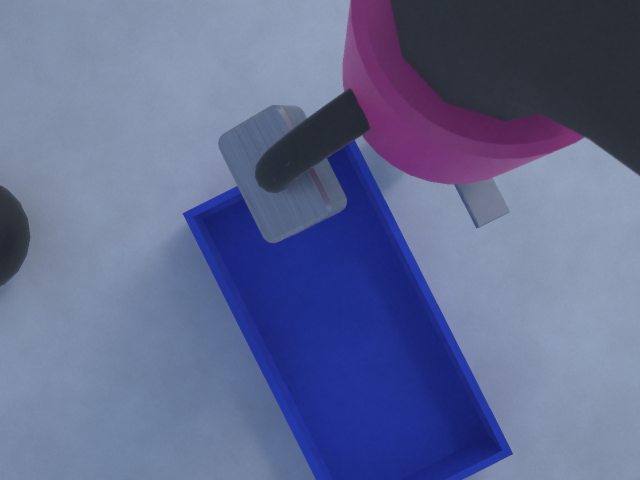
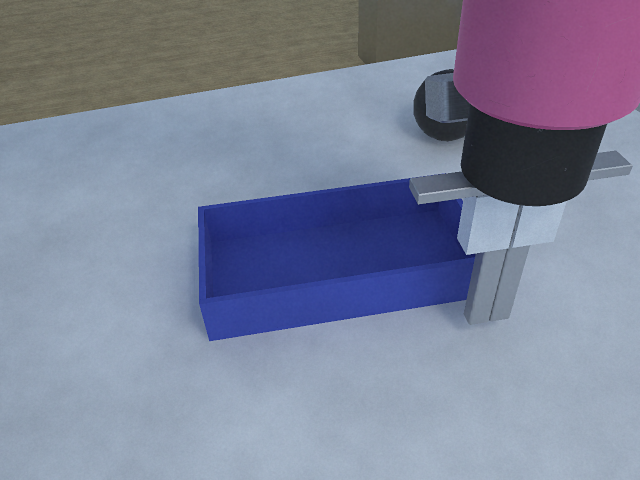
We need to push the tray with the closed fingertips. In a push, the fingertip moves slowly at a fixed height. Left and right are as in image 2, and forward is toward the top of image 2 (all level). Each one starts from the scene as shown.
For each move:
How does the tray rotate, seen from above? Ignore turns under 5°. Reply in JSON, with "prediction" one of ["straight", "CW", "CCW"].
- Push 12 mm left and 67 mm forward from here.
{"prediction": "CCW"}
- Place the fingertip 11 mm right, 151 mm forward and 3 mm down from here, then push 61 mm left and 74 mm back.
{"prediction": "CW"}
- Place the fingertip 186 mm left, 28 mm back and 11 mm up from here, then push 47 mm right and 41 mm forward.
{"prediction": "CW"}
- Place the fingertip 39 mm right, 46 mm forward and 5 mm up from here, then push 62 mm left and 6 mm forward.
{"prediction": "straight"}
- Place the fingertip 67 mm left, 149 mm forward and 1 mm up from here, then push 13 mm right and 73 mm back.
{"prediction": "CW"}
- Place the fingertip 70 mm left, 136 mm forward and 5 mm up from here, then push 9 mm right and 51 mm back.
{"prediction": "CW"}
